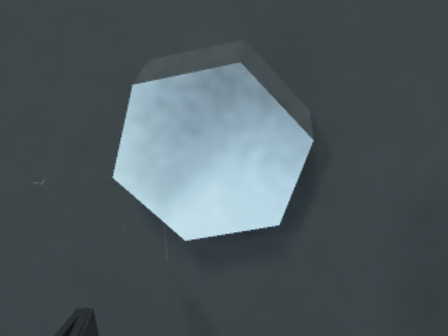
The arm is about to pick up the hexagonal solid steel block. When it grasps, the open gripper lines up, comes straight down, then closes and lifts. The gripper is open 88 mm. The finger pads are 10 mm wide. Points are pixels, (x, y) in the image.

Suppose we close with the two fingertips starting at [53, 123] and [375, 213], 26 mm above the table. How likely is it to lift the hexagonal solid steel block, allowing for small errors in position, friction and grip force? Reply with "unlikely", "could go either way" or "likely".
unlikely
